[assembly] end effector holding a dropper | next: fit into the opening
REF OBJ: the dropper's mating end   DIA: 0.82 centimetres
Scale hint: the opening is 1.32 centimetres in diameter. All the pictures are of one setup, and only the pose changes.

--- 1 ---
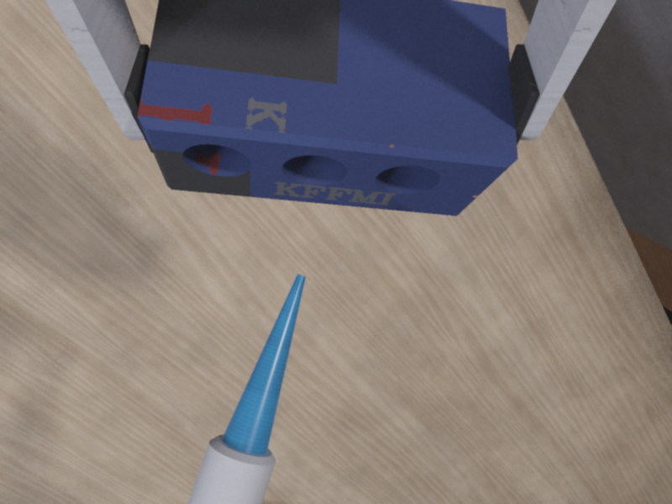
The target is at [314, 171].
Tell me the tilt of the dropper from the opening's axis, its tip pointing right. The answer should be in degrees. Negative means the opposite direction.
15
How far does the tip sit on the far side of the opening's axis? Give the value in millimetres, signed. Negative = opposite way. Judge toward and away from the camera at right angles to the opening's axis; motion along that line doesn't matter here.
-2.5

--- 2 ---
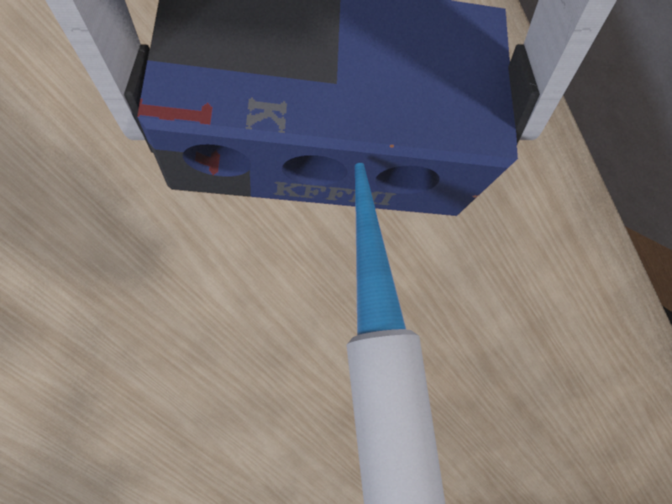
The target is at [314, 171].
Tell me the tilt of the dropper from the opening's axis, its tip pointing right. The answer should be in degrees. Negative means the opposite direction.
-8
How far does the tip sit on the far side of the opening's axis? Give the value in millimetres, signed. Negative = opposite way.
-8.7

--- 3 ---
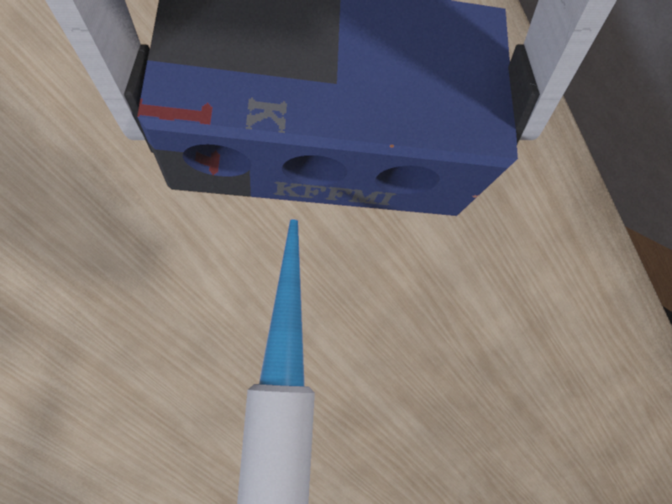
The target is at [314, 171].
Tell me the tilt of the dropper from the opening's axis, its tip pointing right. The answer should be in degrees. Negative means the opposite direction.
0
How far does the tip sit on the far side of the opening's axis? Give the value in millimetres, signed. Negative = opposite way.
0.4

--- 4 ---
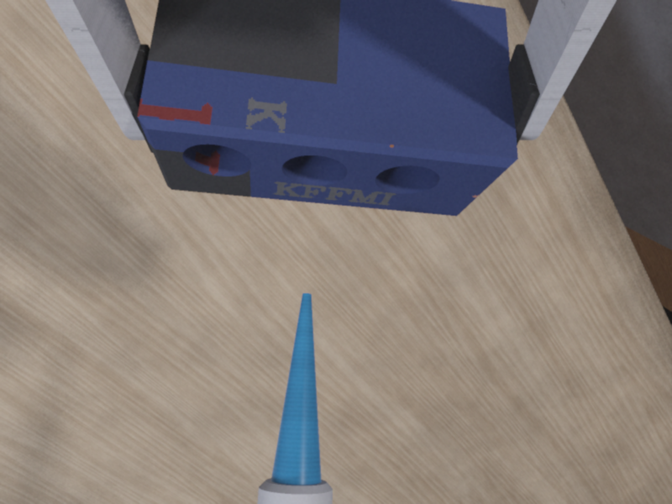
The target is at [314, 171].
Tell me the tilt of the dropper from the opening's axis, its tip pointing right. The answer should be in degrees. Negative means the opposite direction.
0
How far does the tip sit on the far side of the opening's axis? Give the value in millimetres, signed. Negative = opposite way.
-2.0

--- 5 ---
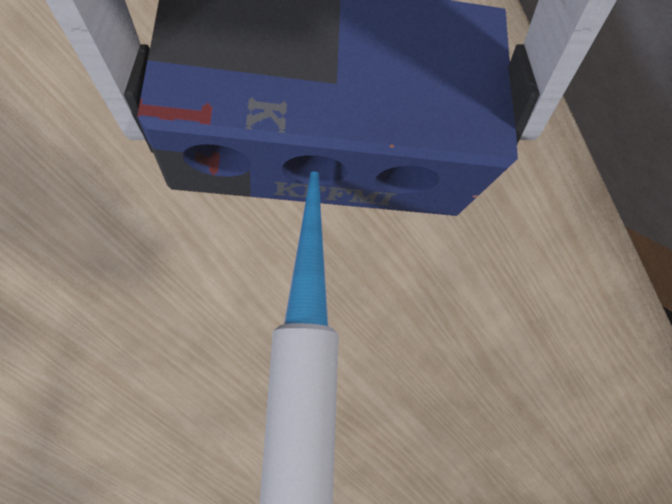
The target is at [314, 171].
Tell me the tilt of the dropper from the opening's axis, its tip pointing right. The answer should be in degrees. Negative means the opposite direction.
0
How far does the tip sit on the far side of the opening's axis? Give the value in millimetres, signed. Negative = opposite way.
0.0

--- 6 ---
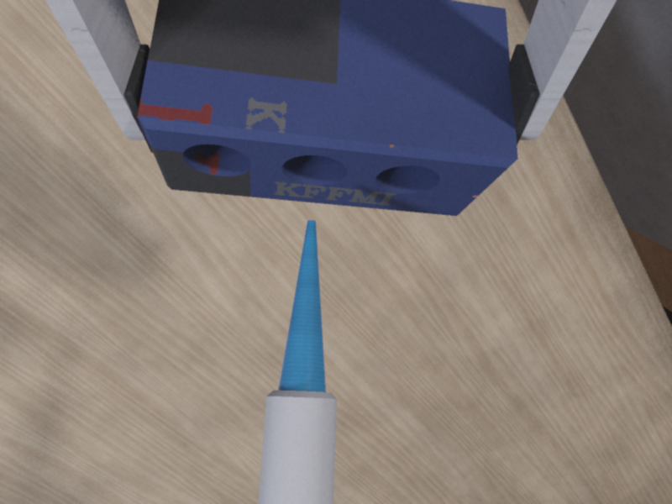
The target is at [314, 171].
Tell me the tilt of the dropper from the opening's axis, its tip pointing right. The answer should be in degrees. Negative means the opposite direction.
0
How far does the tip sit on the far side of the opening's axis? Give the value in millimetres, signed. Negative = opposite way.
-2.4

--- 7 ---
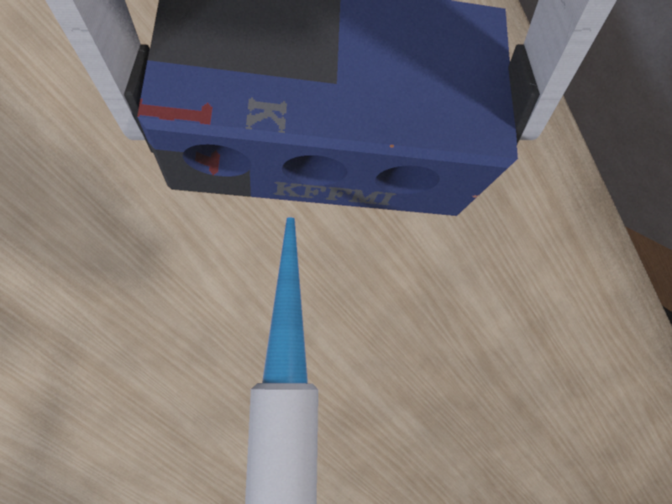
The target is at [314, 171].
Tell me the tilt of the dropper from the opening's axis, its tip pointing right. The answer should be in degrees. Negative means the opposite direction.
-2

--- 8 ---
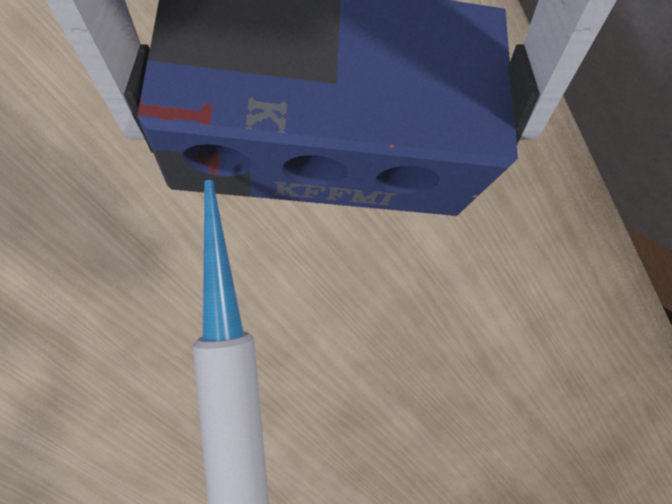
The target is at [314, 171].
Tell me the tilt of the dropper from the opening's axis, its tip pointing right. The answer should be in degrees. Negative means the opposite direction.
-10
